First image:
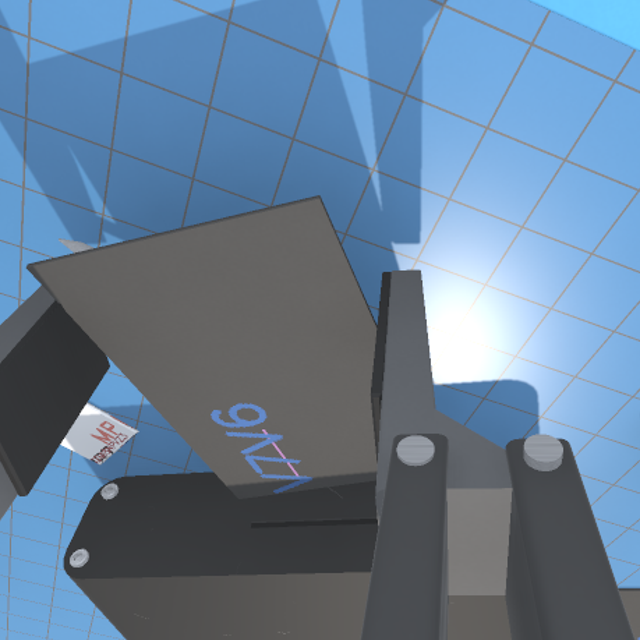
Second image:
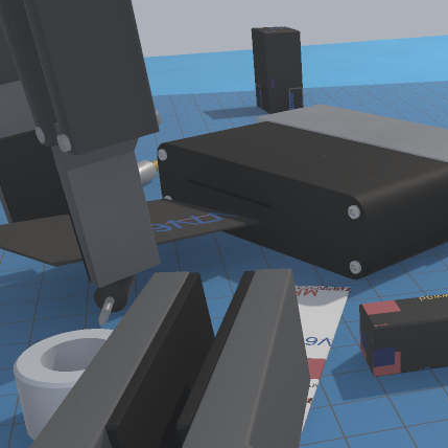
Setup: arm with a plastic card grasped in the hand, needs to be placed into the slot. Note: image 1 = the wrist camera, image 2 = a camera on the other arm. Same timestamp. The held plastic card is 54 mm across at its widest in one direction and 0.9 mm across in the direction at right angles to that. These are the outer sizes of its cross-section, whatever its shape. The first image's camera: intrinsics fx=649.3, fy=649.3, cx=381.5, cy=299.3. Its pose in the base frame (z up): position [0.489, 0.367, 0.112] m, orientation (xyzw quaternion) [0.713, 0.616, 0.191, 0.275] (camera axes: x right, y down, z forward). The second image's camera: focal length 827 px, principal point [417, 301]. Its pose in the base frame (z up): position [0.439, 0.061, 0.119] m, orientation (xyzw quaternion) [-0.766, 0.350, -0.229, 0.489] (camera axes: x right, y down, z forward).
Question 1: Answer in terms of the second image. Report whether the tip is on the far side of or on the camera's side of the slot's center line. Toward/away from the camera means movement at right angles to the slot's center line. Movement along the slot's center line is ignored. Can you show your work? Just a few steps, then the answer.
The second image: tip at [210, 210], slot at [226, 193]
The first image: tip at [336, 484], slot at [351, 521]
Let g be the gap along the axis, d the offset away from the second image's camera, and s the offset downward in the second image
s ≈ 4.8 mm
In the second image it looks 7.8 mm out along the axis: 0.83 g + 0.56 d = 7.8
In the first image it looks -0.5 mm across the axis (right is positive): 1.0 d + 0.03 s = -0.5
Solving: g = 9.8 mm, d = -0.6 mm
Answer: Camera's side

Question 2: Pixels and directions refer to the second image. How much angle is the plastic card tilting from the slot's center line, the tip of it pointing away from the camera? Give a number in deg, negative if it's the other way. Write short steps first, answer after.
Tip at [210, 210]
50 mm back along its center line: [102, 230]
If it were straight, that would be at [95, 243]
The difference has a component of 9.4 px towards the camera
At about 1.31 px/mm, that's 9.4 / 1.31 = 7.2 mm
Its rear end leans asin(7.2 / 50) = 8° that way, so its tip points away from the camera
Answer: 8

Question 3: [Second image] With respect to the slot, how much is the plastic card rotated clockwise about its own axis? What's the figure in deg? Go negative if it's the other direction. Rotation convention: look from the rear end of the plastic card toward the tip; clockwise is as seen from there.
-2

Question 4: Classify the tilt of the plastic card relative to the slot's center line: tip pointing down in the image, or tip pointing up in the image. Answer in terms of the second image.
Down
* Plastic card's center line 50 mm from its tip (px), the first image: [255, 365]
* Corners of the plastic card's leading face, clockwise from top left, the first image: [244, 495], [434, 469], [434, 472], [243, 499]
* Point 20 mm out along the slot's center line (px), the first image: [334, 474]
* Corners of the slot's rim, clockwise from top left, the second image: [187, 178], [269, 205], [269, 208], [187, 182]
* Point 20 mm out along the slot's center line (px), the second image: [184, 204]
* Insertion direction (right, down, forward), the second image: [0.65, -0.31, 0.69]
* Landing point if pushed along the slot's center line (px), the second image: [231, 204]
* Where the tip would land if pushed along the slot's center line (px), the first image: [344, 507]

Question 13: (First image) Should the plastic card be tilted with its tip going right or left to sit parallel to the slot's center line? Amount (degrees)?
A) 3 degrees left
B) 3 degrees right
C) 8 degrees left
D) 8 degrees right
C

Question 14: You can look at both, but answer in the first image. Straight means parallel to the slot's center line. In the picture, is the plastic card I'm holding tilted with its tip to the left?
No
